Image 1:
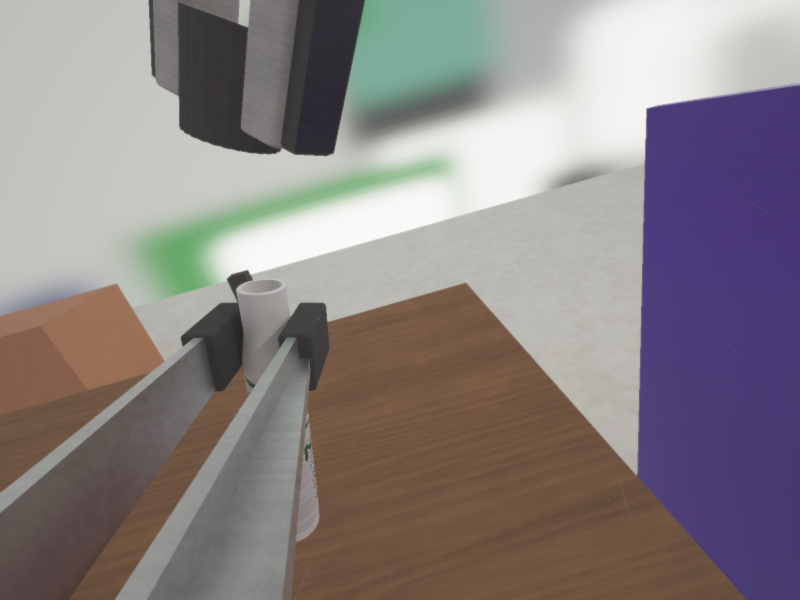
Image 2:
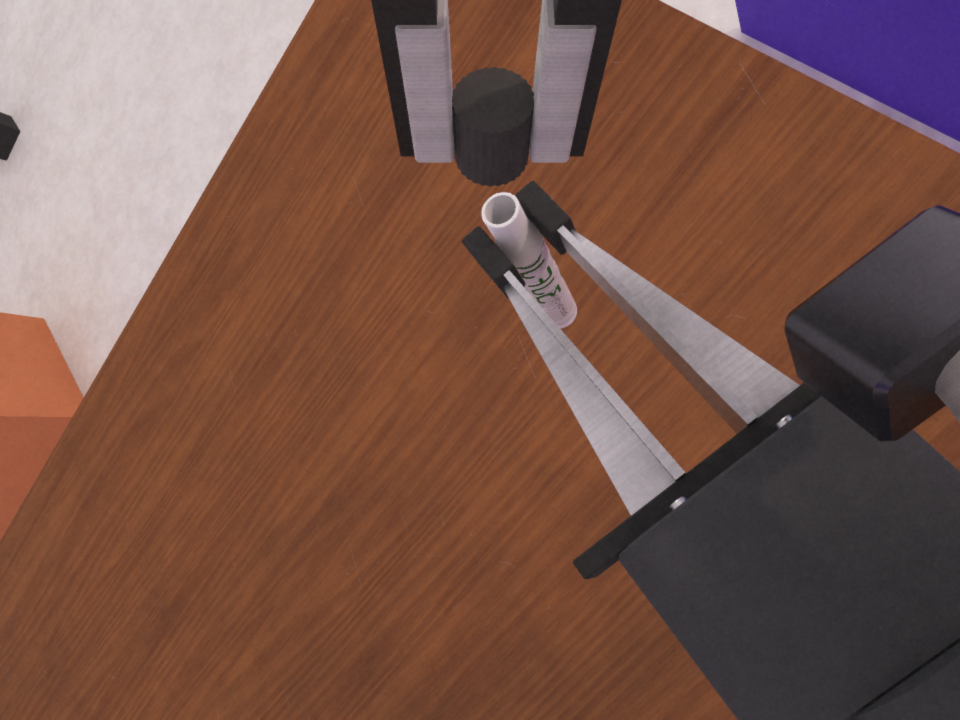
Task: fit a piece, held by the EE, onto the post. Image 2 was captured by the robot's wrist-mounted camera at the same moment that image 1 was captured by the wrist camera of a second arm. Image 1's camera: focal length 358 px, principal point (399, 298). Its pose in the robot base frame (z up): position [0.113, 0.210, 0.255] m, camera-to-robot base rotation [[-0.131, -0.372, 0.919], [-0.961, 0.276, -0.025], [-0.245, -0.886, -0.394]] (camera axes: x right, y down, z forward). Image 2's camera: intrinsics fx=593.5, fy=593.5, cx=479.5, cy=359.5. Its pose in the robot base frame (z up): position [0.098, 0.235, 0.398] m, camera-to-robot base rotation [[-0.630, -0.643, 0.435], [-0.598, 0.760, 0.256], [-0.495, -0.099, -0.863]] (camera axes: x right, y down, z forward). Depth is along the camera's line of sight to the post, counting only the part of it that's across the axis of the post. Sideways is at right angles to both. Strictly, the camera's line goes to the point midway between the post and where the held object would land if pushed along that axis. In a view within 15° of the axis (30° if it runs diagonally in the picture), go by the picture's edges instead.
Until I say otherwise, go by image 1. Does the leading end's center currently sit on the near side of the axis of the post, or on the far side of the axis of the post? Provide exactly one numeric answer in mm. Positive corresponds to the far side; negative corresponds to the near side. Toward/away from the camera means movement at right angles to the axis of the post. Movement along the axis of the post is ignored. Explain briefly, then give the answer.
Image 1: leading end at (233, 137), post at (261, 286)
Image 2: leading end at (491, 155), post at (500, 209)
Let g be the gap along the axis, d the offset away from image 1's camera, and s the offset to the right in image 1
s ≈ -1.3 mm
In image 1 it looks 31.9 mm out along the axis: 0.95 g + 0.32 d = 31.9
In image 2 it looks 5.2 mm across the axis (right is positive): -0.53 d + 0.85 s = 5.2
Solving: g = 37.6 mm, d = -11.9 mm
Final answer: -11.9

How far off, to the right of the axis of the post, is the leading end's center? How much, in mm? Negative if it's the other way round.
-1.3

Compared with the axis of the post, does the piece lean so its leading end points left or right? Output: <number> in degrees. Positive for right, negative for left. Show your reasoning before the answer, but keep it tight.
Leading end at (233, 137)
20 mm back along its center line: (240, 25)
If it were straight, that would be at (215, 23)
The difference has a component of 24.8 px right
At about 5.86 px/mm, that's 24.8 / 5.86 = 4.2 mm
Its tail end leans asin(4.2 / 20) = 12° that way, so its leading end points left
Final answer: -12

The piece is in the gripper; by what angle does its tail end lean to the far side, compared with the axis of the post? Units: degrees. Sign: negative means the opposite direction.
-15
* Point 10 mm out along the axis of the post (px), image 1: (256, 251)
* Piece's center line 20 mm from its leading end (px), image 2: (493, 99)
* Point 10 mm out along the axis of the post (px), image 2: (490, 193)
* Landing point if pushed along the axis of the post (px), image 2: (527, 225)
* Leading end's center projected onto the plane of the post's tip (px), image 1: (258, 302)
